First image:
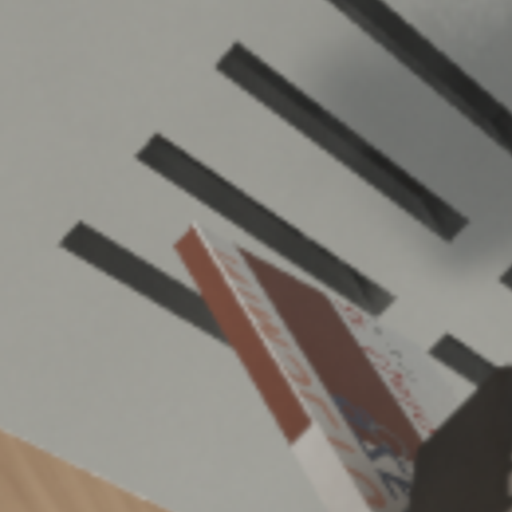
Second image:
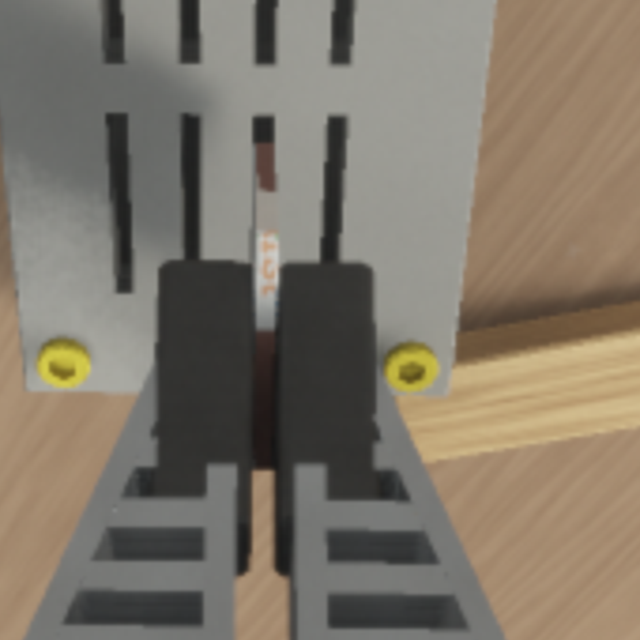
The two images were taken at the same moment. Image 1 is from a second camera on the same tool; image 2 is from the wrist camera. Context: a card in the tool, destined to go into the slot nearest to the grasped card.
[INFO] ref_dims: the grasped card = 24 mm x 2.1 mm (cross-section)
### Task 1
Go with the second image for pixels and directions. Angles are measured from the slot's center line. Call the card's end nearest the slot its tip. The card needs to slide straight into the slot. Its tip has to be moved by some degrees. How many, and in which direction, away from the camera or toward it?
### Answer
12 degrees, toward the camera.
